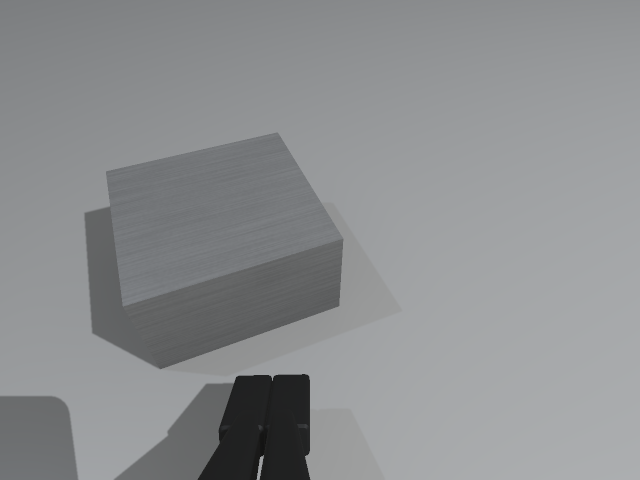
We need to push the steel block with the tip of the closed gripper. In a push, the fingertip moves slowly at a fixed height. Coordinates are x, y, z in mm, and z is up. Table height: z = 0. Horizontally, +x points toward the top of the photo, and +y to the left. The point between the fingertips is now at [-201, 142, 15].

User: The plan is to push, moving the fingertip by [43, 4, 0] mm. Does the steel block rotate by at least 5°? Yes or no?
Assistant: Yes

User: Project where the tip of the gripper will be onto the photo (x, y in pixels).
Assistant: [270, 253]

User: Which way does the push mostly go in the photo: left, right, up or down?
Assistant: up

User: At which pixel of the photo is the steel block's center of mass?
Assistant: [224, 239]
